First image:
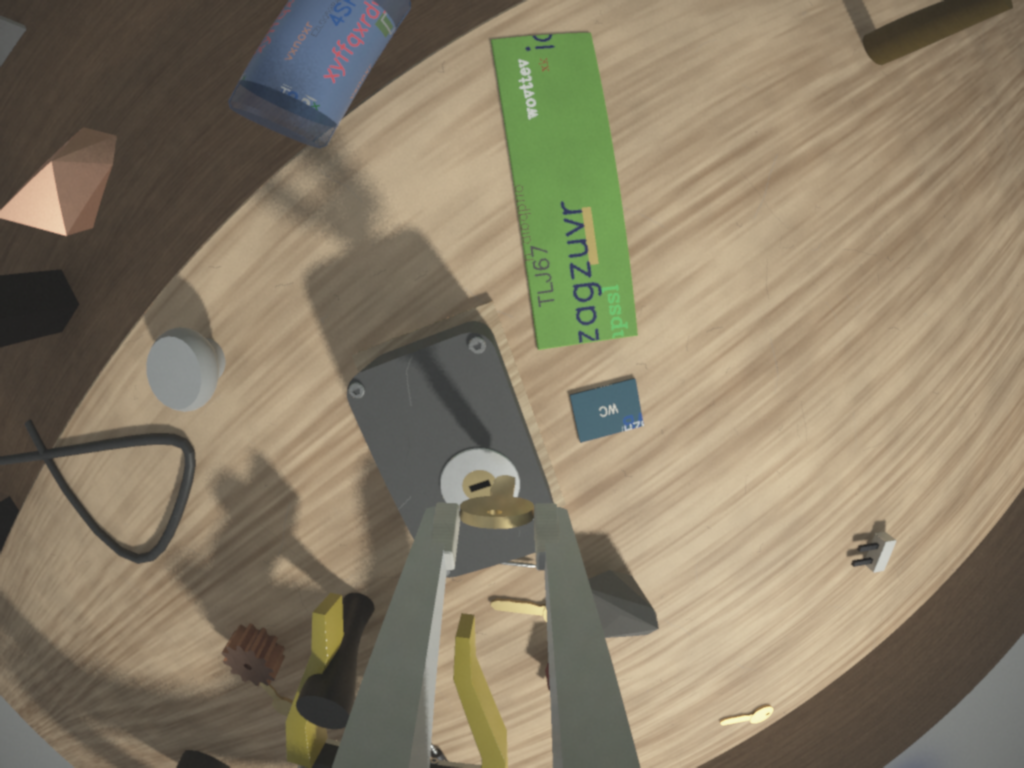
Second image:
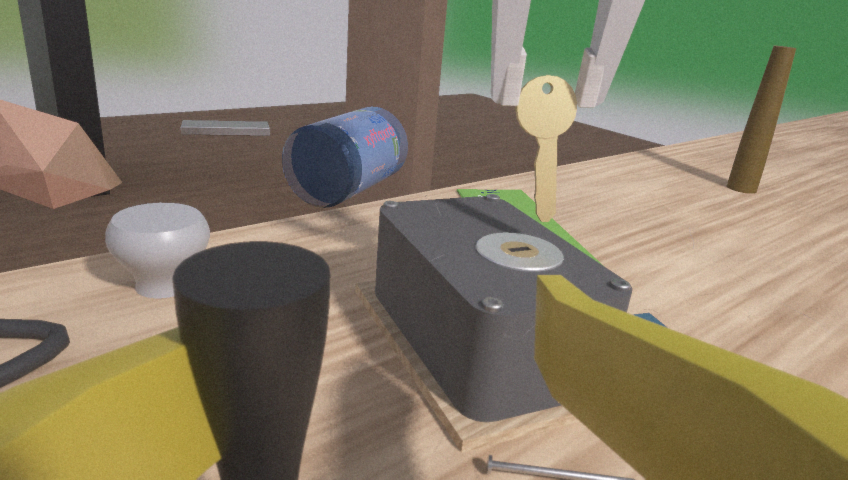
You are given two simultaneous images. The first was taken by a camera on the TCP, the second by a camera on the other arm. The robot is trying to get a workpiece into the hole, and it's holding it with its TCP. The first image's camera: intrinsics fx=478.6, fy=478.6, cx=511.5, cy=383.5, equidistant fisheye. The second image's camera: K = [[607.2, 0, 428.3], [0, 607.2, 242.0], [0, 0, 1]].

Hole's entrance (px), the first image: (479, 486)
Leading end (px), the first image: (505, 478)
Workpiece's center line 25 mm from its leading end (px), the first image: (500, 496)
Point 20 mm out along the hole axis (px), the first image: (479, 510)
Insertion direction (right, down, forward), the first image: [-0.05, -0.24, 0.97]
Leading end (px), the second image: (544, 221)
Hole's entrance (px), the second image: (519, 249)
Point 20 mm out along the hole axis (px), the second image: (528, 195)
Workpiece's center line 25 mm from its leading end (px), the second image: (545, 151)
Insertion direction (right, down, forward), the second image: [-0.09, 0.91, 0.40]
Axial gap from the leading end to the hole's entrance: 8.3 mm
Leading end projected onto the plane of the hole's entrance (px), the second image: (540, 242)
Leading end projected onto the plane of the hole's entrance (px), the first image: (504, 469)
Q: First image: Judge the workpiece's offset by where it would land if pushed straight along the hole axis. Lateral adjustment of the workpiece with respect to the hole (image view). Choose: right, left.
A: Left
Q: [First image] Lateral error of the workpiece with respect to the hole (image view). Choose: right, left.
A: Right
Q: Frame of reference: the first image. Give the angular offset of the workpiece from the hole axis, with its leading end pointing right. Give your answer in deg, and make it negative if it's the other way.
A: 5
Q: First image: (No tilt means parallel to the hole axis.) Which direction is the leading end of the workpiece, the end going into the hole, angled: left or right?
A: right
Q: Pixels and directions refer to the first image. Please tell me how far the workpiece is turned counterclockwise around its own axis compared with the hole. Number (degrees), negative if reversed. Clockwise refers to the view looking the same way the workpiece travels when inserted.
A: -20
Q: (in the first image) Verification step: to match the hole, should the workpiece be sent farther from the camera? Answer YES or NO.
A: YES
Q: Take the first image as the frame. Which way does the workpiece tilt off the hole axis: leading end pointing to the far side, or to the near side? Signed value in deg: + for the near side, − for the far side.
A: -12
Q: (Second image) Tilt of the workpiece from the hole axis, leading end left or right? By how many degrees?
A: Right, 9°
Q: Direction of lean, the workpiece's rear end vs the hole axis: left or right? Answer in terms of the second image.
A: Left
